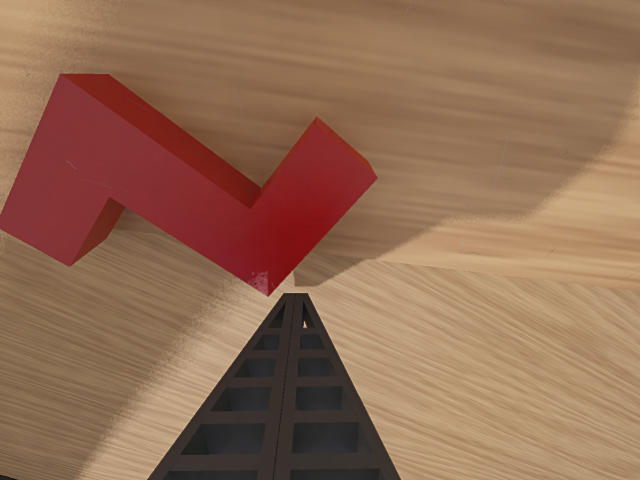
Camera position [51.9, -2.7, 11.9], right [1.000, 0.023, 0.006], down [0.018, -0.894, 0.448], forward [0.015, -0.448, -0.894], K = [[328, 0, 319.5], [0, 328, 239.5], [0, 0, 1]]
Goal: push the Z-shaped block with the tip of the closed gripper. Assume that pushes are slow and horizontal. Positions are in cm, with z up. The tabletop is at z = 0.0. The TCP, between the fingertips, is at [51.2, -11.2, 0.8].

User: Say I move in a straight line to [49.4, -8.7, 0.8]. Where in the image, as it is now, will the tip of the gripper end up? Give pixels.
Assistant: [249, 247]

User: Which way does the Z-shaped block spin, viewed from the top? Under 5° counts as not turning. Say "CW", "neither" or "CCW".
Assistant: neither

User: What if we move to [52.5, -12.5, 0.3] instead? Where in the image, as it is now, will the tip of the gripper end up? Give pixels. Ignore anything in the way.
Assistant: [326, 320]
